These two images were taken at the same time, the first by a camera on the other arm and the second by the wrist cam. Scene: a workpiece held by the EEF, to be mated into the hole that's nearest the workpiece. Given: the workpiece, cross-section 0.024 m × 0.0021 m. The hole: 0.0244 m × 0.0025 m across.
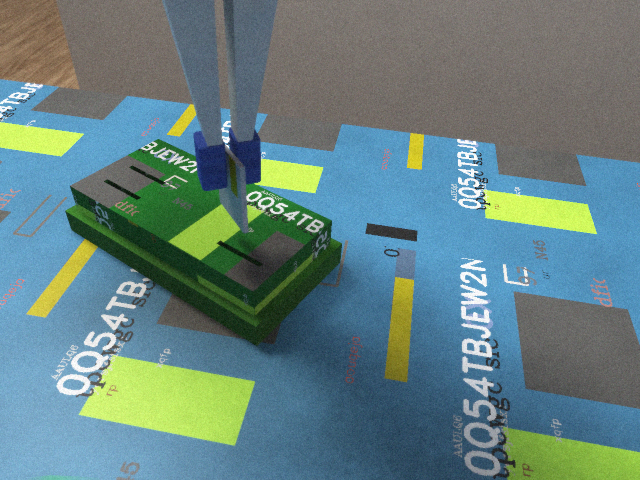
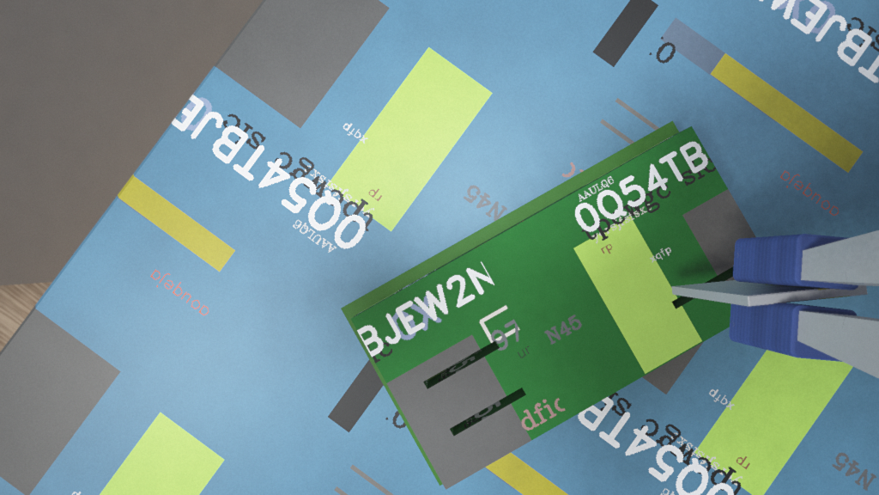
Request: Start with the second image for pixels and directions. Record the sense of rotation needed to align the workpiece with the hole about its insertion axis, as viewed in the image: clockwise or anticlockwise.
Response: anticlockwise

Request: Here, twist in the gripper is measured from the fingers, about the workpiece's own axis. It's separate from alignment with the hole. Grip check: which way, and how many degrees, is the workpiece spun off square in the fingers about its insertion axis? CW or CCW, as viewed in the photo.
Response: CCW 11°

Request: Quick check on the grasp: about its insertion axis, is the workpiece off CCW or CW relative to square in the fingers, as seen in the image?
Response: CCW

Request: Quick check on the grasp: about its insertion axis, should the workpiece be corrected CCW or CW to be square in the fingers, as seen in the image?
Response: CW

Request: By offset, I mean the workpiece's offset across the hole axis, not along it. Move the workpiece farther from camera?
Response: Yes

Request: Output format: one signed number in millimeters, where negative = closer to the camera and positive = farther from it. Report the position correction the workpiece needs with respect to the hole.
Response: 6

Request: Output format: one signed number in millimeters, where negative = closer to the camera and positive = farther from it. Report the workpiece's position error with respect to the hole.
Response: -6
